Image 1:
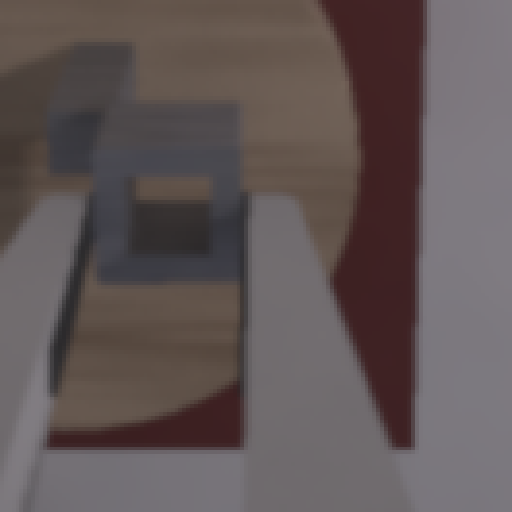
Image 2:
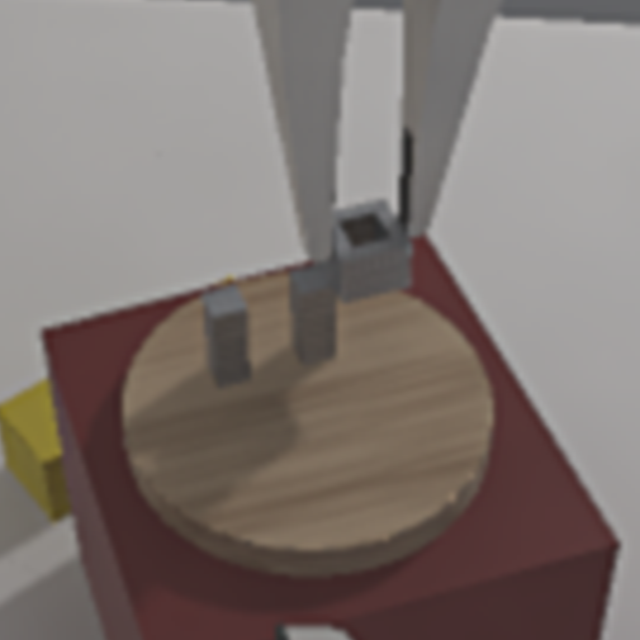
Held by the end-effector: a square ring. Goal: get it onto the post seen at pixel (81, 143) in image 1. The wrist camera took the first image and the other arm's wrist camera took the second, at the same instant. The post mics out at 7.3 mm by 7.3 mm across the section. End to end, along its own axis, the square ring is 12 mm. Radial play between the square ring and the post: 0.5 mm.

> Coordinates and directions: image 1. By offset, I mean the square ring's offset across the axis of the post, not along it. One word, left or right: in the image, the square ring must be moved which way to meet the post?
left
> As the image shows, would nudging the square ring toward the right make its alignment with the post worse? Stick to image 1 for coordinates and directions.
Yes
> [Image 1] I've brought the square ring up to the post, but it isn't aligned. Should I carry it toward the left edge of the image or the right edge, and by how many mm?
The left edge, 10.1 mm
